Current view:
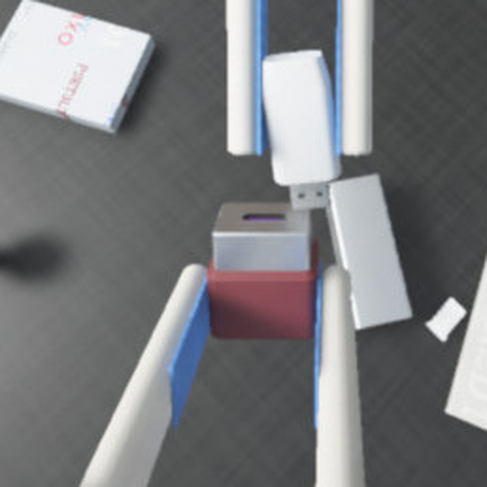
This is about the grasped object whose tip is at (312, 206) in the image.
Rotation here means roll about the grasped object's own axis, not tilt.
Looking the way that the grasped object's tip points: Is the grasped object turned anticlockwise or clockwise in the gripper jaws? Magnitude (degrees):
0°
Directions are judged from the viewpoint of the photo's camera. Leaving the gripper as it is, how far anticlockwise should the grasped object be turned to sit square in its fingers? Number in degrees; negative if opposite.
0
